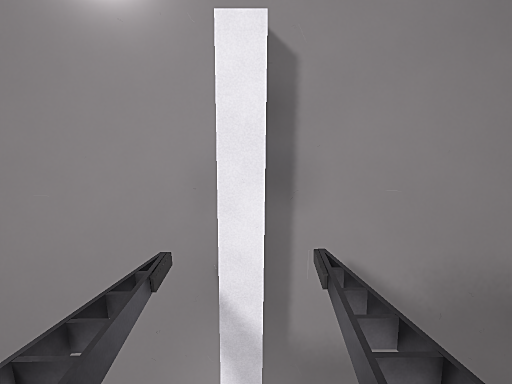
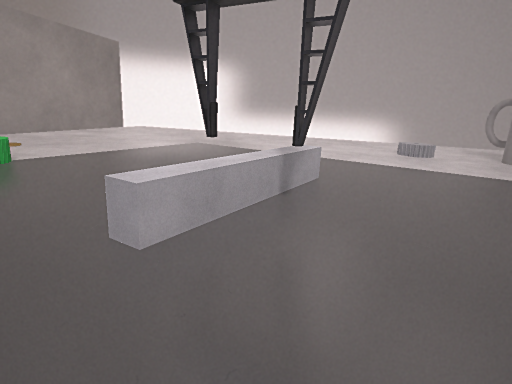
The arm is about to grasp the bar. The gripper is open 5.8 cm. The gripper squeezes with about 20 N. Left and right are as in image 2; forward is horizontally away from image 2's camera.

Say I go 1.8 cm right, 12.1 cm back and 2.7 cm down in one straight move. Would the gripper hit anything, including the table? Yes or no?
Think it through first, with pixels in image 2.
Path of the gripper's tip: [251, 141] to [305, 281]
Height above the table: 3.6 cm to 0.9 cm
After 4.3 cm, a finger hits the bar at [211, 161].
Answer: Yes
